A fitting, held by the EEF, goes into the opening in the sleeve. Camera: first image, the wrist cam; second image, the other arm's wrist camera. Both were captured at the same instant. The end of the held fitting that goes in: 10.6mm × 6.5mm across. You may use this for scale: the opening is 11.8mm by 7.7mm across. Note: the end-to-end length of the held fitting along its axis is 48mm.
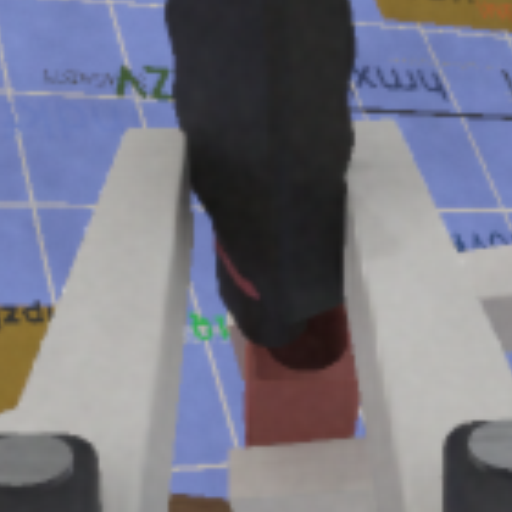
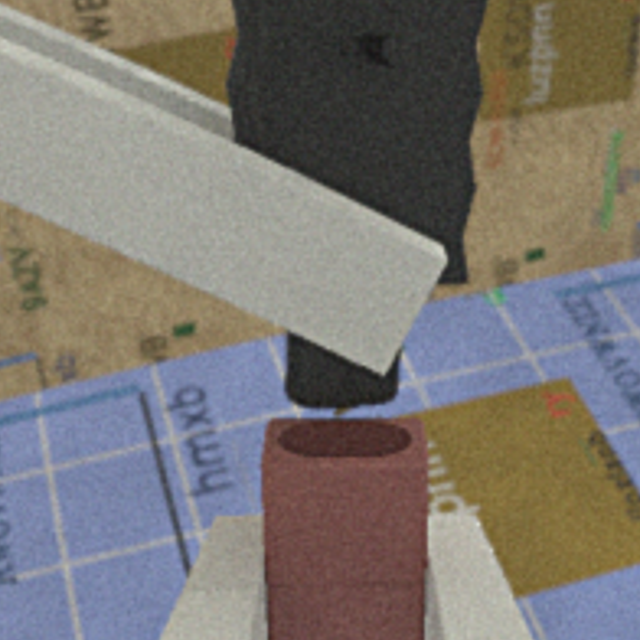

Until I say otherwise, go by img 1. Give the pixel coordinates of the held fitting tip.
[262, 305]
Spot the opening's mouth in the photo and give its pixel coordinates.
[305, 318]
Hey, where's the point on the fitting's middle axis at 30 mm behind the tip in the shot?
[253, 47]
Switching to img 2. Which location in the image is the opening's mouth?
[345, 438]
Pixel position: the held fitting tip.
[341, 396]
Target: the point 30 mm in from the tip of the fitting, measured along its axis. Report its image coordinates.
[358, 56]
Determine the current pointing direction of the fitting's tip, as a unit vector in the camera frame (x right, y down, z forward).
[-0.04, 0.91, 0.41]
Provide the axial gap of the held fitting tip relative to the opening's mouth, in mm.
2.4 mm
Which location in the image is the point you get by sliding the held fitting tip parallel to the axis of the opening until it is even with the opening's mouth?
[341, 420]
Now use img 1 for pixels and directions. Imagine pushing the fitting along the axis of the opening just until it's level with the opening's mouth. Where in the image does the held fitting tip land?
[262, 321]
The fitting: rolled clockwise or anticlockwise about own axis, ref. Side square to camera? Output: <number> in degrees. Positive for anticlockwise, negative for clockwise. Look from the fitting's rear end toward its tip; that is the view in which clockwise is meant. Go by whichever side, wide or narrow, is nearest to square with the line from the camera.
24
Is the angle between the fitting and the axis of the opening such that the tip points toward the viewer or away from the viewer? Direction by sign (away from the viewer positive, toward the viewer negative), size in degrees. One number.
-3
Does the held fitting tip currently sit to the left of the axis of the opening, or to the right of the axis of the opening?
Left
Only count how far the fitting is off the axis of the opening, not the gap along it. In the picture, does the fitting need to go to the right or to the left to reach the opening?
It needs to go to the right.
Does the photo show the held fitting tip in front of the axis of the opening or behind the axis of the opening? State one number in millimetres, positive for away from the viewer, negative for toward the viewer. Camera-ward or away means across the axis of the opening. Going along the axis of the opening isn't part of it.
-0.6
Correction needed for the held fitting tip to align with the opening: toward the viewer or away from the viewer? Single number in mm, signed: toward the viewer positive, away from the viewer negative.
-0.6
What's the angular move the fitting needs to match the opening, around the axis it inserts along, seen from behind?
24 degrees clockwise
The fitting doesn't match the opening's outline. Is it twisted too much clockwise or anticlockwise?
anticlockwise
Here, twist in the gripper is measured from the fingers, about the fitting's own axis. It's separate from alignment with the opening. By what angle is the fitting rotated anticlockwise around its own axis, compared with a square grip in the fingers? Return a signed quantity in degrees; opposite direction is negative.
24
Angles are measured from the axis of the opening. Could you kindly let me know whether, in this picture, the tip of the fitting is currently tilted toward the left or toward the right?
The tip is tilted toward the right.
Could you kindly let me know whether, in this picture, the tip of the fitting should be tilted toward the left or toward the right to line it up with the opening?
The tip should be tilted toward the left.
